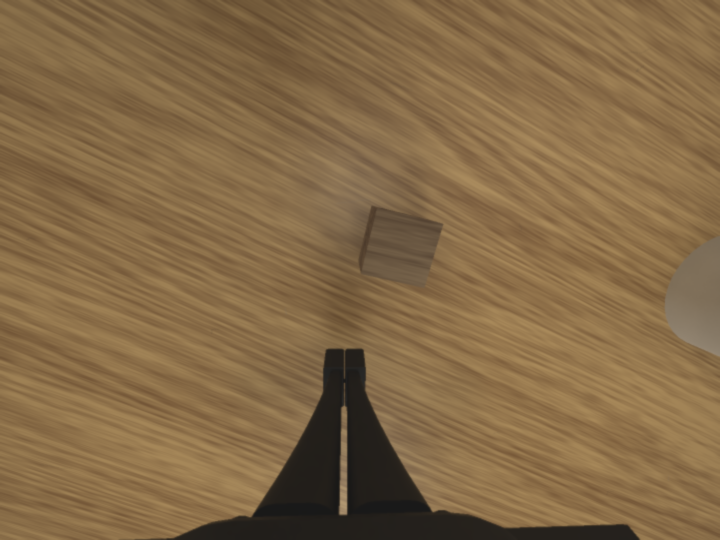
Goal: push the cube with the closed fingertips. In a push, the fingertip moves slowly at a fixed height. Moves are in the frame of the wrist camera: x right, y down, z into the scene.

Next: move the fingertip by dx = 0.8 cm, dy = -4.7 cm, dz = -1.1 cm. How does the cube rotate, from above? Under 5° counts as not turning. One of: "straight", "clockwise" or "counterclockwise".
clockwise

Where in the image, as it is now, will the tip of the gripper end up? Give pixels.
(362, 257)

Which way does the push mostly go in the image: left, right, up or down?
up

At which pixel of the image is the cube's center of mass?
(396, 244)
